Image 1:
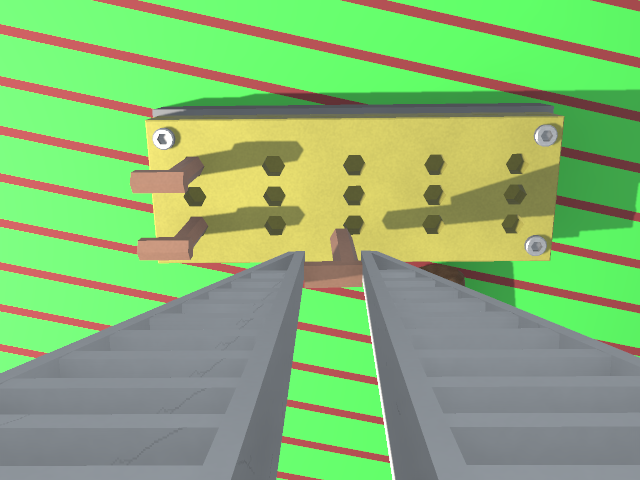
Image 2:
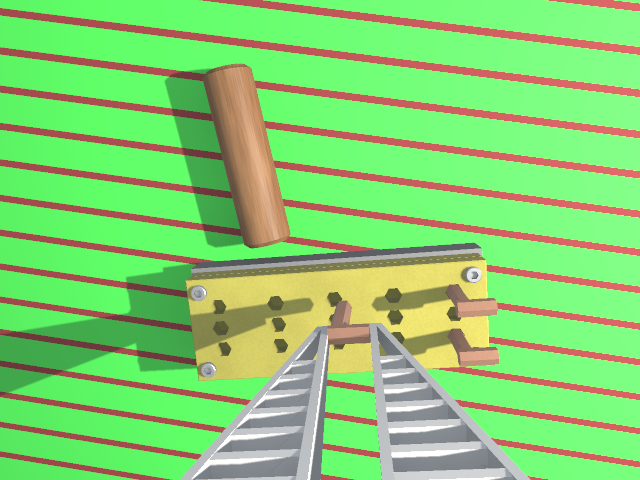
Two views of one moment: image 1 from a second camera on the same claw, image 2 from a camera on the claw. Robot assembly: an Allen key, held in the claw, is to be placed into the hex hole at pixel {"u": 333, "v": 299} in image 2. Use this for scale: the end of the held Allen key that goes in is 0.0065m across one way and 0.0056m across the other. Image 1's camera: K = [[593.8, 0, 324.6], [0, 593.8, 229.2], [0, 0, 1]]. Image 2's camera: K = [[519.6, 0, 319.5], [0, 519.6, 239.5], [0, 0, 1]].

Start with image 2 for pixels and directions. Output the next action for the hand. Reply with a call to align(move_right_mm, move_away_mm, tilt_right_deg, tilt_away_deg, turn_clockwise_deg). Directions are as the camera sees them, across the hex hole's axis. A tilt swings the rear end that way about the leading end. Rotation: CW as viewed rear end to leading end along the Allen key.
align(-4.3, 1.0, 2, 0, 0)
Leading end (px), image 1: [340, 237]
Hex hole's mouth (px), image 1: [354, 225]
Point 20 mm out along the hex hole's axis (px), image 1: [357, 244]
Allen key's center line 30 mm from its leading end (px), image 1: [348, 273]
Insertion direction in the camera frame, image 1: [0.01, -0.28, 0.96]
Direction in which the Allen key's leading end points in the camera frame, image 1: [-0.03, -0.28, 0.96]
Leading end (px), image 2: [343, 307]
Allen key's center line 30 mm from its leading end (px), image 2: [337, 333]
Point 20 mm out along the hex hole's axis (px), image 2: [331, 314]
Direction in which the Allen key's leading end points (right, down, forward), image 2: [0.11, -0.17, 0.98]
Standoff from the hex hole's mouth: 12.6 mm
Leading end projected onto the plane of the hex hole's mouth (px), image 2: [344, 298]
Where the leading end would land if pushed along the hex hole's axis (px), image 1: [340, 225]
